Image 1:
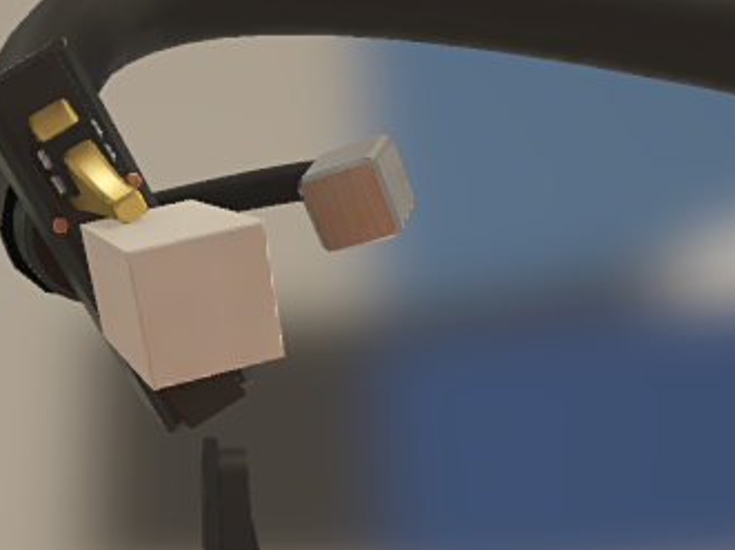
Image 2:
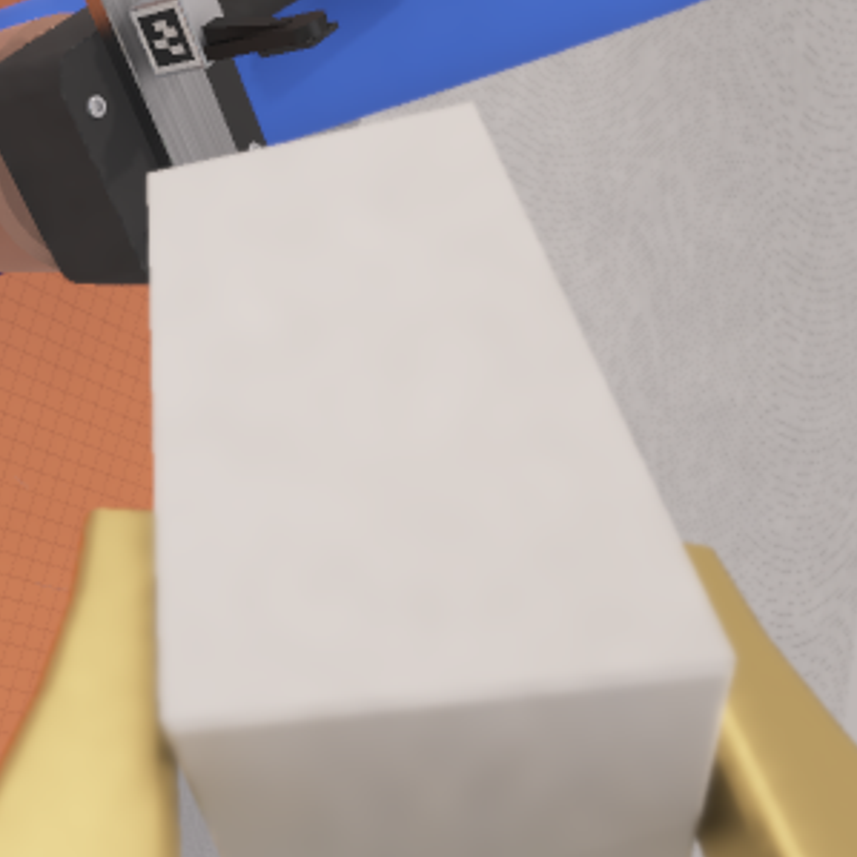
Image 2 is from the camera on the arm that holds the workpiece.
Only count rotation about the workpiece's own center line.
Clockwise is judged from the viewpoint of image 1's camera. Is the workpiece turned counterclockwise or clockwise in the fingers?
Clockwise
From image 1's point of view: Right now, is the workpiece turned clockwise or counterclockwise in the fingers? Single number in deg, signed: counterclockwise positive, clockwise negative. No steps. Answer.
-19
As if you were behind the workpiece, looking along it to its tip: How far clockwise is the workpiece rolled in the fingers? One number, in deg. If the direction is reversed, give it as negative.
-19
